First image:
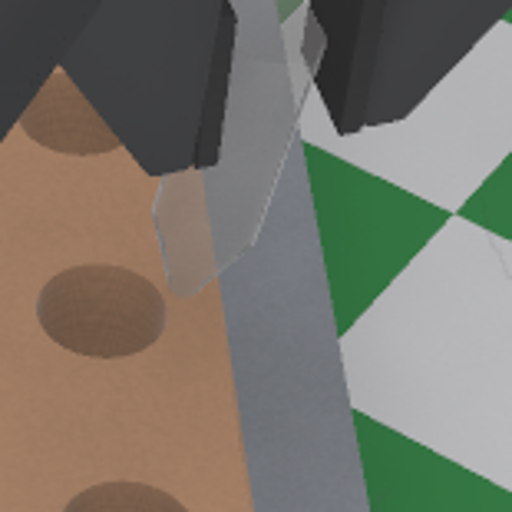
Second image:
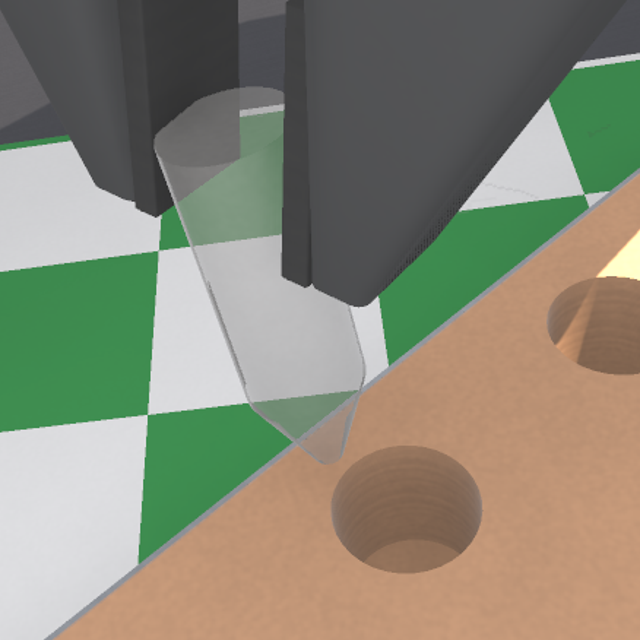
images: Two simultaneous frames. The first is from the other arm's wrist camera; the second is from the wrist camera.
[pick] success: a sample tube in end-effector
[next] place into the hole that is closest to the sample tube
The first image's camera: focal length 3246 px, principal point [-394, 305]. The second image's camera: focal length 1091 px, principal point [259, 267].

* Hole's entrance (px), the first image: [101, 310]
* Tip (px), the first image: [181, 288]
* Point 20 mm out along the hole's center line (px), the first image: [117, 171]
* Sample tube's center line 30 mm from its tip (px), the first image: [255, 73]
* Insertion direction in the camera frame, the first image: [0.03, 0.69, 0.72]
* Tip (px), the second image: [329, 453]
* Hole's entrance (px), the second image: [405, 506]
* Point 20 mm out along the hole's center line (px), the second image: [389, 360]
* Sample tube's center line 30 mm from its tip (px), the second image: [245, 193]
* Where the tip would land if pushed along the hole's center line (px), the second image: [331, 464]
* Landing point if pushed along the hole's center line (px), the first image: [180, 299]
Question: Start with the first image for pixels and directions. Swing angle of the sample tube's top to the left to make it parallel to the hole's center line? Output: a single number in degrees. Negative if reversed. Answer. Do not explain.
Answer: 8
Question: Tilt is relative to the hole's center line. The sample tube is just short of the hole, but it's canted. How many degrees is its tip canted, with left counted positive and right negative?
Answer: +8°
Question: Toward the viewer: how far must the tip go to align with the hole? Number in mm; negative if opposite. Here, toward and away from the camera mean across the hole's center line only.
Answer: 3
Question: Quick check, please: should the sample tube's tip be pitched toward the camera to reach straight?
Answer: No
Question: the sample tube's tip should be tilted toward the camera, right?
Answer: no
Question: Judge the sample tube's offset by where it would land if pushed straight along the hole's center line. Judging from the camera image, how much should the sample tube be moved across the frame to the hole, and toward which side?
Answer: 8 mm toward the left
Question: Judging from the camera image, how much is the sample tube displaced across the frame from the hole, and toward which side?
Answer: 8 mm toward the right
